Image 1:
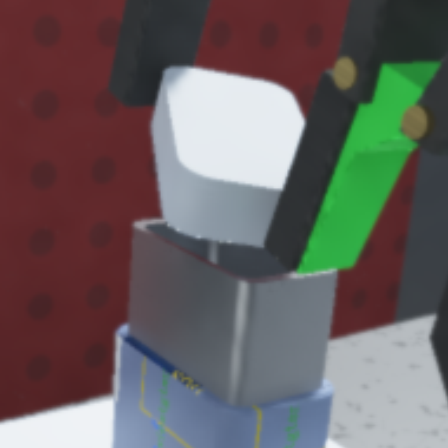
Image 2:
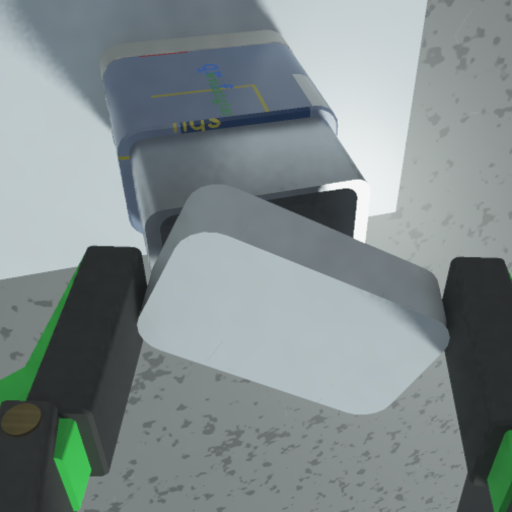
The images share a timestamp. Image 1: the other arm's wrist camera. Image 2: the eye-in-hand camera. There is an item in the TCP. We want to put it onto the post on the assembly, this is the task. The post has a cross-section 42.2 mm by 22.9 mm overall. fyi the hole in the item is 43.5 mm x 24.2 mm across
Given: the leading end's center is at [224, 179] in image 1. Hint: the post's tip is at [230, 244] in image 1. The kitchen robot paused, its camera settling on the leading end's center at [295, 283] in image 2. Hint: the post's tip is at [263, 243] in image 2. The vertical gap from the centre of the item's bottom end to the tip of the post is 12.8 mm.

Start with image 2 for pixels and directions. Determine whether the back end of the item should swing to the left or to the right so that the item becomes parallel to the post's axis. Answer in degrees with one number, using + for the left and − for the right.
-17
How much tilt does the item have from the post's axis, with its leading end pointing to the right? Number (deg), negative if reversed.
17
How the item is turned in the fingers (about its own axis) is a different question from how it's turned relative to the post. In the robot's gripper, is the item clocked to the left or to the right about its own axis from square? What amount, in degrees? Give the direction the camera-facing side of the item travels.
26° right
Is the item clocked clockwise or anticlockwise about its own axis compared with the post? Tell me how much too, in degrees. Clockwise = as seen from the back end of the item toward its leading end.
26° clockwise
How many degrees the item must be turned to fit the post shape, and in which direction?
26° counterclockwise
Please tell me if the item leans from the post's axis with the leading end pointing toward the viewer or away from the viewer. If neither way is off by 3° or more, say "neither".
Away
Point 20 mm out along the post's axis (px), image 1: [238, 145]
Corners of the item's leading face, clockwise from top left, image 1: [149, 115], [272, 136], [316, 256], [164, 233]
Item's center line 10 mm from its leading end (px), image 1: [238, 134]
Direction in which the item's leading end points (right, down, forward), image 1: [-0.22, 0.82, 0.53]
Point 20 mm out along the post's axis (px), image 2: [293, 317]
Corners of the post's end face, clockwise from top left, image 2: [142, 213], [372, 177], [361, 268], [157, 308]
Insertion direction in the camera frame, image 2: [-0.30, -0.63, 0.71]
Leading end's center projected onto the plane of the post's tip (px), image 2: [276, 238]
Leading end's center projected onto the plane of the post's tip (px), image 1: [219, 241]
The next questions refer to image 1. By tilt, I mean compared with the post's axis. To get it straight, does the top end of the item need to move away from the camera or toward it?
Away
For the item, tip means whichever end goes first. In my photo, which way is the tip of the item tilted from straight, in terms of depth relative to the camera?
Away from the camera
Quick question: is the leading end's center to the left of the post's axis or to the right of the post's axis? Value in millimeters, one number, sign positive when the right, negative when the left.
-2.1
